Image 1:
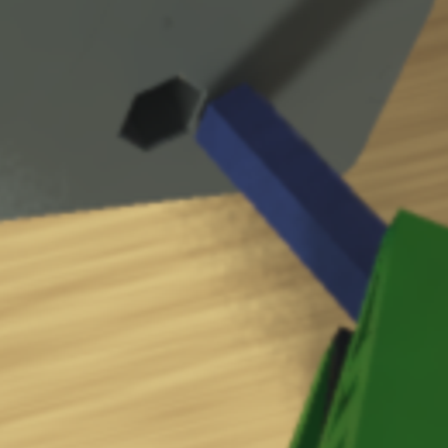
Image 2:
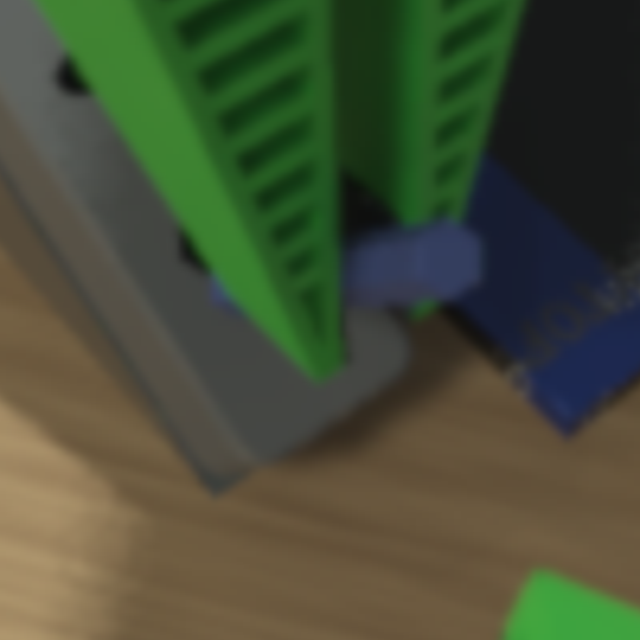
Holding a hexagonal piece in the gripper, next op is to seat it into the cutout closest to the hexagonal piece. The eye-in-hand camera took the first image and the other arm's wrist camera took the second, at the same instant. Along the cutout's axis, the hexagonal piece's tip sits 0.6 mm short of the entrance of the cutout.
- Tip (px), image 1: (227, 114)
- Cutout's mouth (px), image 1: (163, 113)
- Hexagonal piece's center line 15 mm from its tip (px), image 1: (326, 223)
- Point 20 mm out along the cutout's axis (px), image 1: (270, 276)
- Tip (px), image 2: (236, 287)
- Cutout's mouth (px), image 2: (207, 243)
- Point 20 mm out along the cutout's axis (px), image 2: (247, 212)
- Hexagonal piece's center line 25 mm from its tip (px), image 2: (307, 277)
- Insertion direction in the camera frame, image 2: [-0.36, 0.14, 0.92]
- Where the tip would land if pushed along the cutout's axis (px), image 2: (235, 287)
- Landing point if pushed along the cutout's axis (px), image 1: (224, 111)
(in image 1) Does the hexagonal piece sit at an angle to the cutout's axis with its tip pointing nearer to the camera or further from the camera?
Nearer
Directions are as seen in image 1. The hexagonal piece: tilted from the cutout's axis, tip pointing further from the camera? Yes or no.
No
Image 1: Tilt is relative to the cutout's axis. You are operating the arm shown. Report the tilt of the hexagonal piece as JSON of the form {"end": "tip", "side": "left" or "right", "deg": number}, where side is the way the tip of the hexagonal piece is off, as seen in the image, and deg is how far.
{"end": "tip", "side": "left", "deg": 6}
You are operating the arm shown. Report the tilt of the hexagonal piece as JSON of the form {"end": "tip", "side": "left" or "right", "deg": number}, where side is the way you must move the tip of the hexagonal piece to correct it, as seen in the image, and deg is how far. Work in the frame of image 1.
{"end": "tip", "side": "right", "deg": 6}
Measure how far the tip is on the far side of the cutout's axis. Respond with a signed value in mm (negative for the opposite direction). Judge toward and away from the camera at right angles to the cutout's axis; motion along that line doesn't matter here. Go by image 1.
+4.8
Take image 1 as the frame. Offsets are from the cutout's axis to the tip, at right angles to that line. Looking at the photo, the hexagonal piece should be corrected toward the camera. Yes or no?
Yes
